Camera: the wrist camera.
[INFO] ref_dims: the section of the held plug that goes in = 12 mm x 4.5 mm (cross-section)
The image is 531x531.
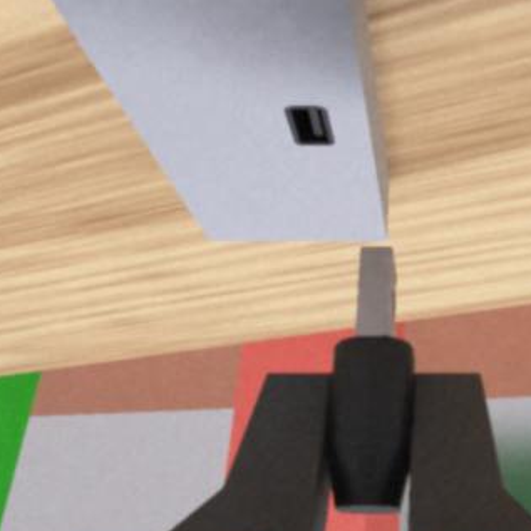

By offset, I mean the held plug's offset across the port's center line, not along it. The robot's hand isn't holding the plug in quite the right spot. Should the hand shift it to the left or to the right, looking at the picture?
It should shift it to the left.

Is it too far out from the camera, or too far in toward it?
Too far in toward the camera, 13.7 mm.

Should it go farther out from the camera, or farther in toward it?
Farther out from the camera, 13.7 mm.

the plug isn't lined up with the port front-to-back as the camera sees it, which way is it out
forward, toward the camera
